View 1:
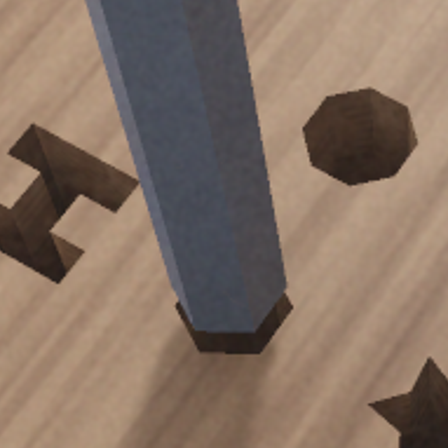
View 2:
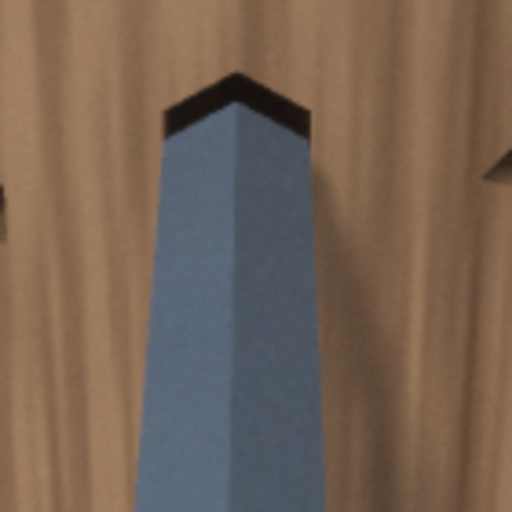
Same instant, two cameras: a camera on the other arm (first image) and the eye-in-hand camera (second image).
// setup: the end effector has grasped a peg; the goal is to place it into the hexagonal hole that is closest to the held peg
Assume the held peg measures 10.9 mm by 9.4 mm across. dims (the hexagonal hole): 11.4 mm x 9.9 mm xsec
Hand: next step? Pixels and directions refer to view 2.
It's lined up and straight, so slide it straight in.
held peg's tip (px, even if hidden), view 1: [229, 288]
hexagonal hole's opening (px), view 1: [234, 306]
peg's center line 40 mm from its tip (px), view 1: [171, 42]
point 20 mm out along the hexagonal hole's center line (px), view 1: [209, 202]
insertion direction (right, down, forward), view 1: [-0.02, 0.49, 0.87]
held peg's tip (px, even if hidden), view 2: [236, 176]
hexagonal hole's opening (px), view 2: [237, 151]
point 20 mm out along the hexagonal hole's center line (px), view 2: [234, 295]
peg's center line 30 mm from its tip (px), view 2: [232, 416]
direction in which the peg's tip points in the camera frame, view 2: [0.00, -0.60, 0.80]
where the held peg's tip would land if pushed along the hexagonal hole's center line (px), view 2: [237, 151]
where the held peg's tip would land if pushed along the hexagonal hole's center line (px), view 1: [234, 306]
